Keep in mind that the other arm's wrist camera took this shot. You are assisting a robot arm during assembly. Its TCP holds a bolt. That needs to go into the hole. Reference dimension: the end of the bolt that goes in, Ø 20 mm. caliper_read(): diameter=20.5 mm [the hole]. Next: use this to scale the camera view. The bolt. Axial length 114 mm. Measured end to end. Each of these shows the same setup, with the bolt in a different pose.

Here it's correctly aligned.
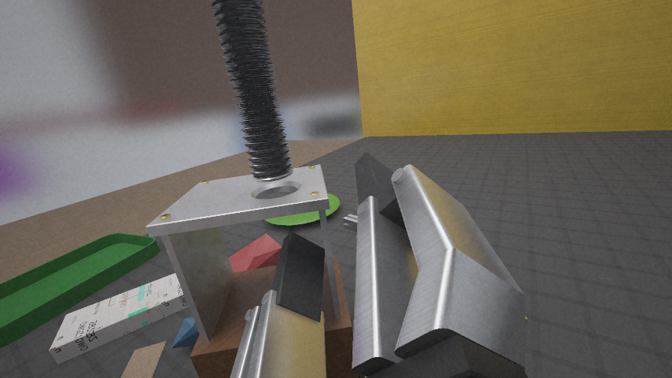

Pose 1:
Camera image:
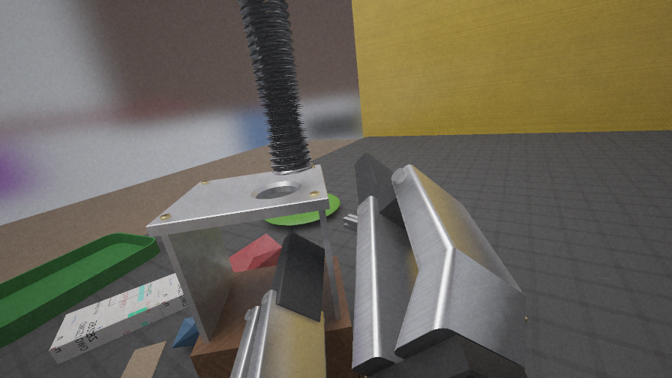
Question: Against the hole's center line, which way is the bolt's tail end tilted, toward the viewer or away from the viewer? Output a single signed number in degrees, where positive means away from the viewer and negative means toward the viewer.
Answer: 3.9
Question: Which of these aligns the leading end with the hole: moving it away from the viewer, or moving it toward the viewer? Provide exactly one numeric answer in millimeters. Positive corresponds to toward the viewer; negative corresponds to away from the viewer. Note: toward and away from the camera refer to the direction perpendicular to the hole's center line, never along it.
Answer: -3
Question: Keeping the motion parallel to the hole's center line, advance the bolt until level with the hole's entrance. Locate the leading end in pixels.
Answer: (296, 187)
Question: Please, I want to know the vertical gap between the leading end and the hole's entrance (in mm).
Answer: 9
